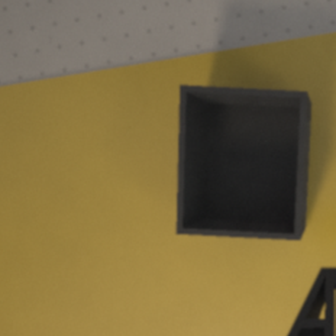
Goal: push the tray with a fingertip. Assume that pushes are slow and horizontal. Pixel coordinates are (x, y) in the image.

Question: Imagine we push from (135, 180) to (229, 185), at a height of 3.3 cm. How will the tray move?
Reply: It slides, and turns counterclockwise by about 25° (seen from above).
